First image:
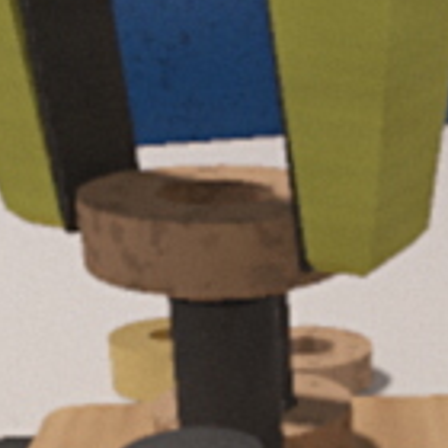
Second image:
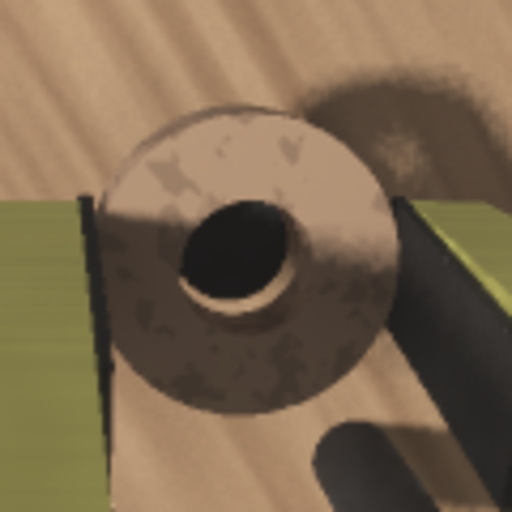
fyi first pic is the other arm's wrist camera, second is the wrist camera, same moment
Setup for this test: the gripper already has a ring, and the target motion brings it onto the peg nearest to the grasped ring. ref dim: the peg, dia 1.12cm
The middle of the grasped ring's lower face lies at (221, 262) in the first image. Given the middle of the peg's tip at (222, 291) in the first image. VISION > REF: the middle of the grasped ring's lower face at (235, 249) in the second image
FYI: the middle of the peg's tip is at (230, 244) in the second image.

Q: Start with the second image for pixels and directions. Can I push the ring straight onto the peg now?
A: Yes. It's lined up and straight, so guide it straight on.
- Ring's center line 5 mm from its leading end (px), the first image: (218, 215)
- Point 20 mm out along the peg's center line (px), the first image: (209, 102)
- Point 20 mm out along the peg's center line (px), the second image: (268, 298)
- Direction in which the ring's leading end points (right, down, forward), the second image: [0.00, -0.22, 0.97]
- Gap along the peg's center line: 3 mm
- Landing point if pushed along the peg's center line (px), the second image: (230, 242)
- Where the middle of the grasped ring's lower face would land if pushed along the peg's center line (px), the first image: (223, 290)
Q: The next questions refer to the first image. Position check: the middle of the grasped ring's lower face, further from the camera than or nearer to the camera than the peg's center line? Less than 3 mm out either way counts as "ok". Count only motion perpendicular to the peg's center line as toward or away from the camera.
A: ok
